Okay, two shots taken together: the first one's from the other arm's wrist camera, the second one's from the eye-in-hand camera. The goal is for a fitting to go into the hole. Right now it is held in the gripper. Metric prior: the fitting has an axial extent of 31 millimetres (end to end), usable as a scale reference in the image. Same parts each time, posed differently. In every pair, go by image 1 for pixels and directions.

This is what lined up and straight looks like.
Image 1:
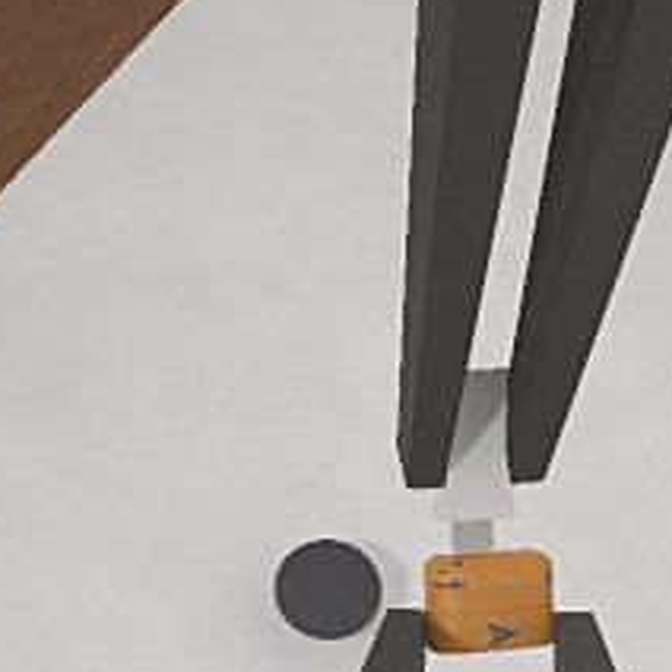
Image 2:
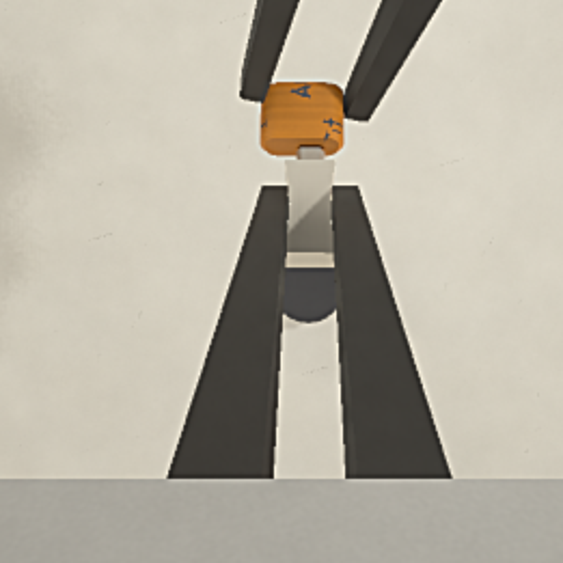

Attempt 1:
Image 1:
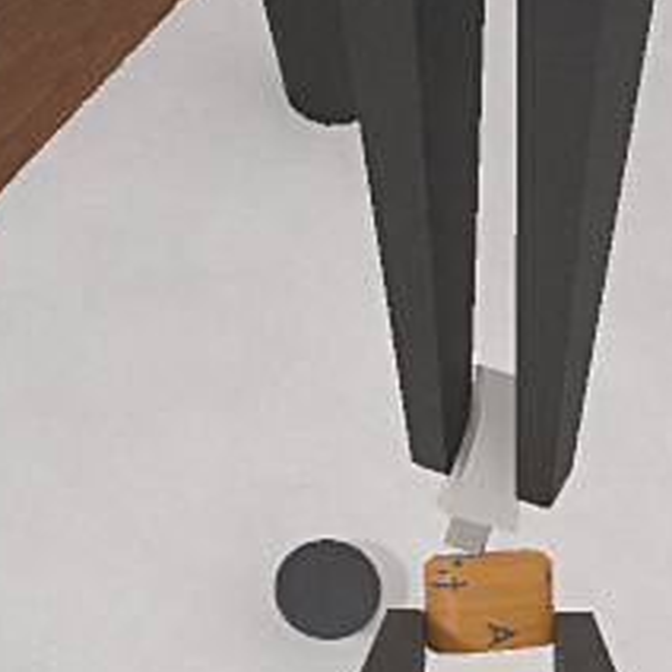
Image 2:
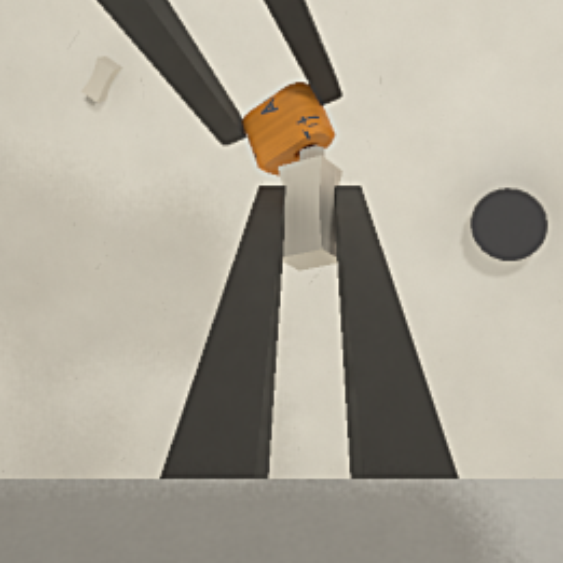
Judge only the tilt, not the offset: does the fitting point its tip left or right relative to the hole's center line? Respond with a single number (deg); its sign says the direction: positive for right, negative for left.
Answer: -19
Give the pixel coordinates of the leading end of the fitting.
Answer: (464, 550)
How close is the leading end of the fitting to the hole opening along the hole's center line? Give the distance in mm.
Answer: 1.1 mm

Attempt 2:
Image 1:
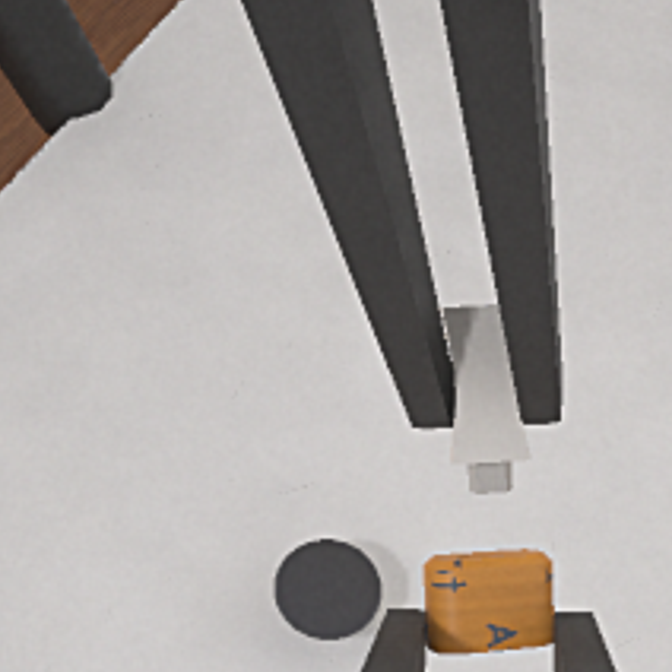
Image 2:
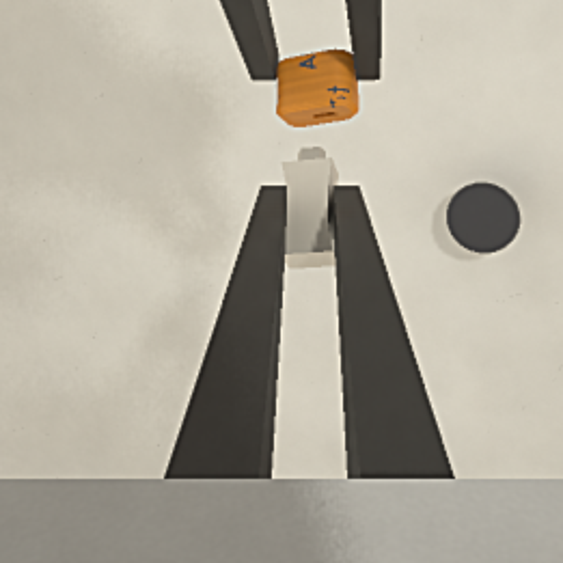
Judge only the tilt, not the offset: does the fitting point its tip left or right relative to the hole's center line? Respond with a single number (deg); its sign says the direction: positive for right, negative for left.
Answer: +1
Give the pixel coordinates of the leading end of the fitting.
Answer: (491, 492)
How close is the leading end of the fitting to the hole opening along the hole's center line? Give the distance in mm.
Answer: 11.1 mm
